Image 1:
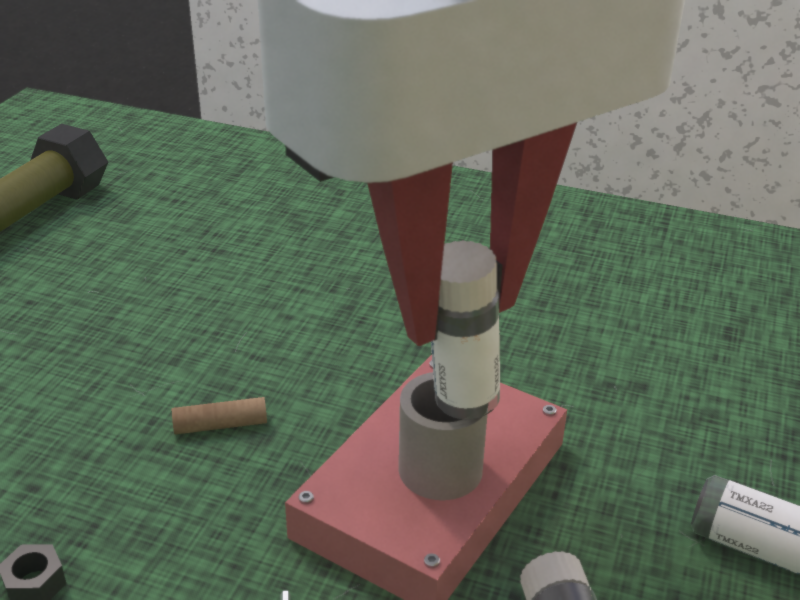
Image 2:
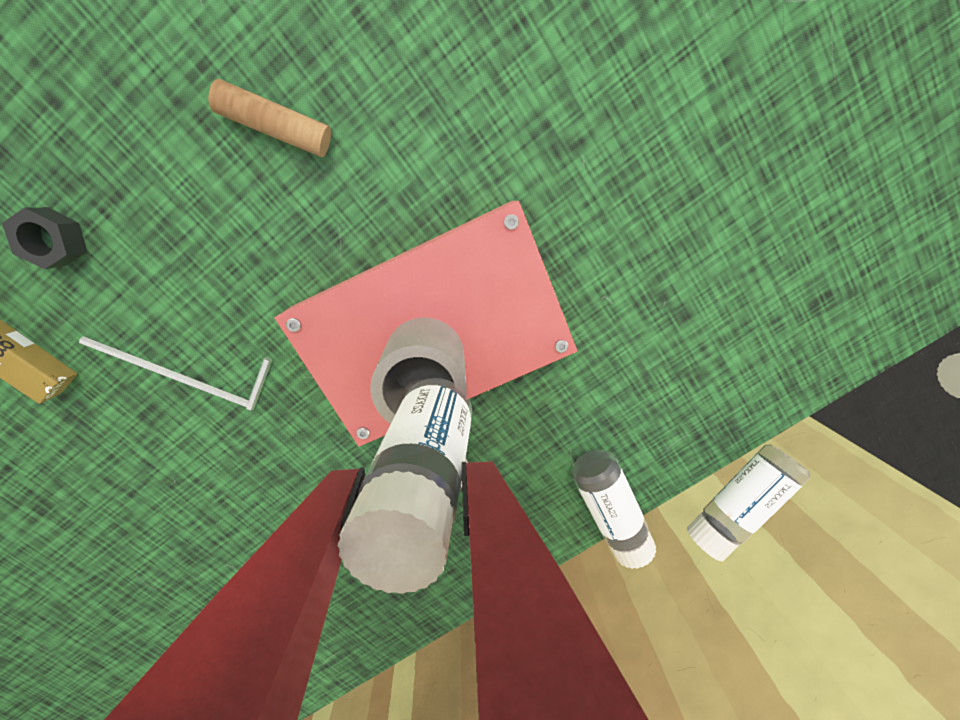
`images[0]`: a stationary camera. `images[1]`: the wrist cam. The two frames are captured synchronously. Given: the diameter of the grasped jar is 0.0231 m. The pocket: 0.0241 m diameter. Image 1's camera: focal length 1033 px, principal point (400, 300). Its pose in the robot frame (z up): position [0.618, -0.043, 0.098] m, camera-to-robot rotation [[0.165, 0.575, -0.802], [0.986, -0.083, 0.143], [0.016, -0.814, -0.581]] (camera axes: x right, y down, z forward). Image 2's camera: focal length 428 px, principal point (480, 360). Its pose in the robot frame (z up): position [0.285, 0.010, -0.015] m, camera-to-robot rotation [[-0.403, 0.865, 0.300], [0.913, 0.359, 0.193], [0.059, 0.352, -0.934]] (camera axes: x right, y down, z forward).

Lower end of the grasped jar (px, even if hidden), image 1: (467, 399)
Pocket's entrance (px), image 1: (444, 399)
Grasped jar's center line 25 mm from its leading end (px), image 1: (465, 348)
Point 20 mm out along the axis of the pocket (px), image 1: (446, 356)
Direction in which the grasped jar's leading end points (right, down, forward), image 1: [0.07, 0.77, 0.64]
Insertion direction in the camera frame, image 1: [-0.02, 0.81, 0.58]
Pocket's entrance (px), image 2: (418, 390)
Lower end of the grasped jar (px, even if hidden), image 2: (438, 407)
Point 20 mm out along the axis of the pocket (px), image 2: (413, 419)
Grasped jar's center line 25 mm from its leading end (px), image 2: (425, 448)
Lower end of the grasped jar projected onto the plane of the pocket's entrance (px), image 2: (438, 405)
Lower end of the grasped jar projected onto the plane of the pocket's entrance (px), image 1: (467, 402)
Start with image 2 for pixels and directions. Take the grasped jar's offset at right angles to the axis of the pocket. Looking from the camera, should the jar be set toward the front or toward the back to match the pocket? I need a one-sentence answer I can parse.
It should be set toward the front.
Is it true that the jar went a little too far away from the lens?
Yes
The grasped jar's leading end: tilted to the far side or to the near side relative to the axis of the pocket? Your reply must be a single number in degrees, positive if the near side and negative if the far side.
+2
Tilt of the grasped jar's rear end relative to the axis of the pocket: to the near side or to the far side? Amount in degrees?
2 deg to the far side
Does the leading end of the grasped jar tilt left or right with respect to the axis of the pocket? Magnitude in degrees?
6 deg right
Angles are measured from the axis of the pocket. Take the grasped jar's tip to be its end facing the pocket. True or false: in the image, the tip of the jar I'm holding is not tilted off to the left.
True
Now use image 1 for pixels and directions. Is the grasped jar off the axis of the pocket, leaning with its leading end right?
Yes
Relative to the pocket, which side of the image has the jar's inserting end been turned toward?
Right
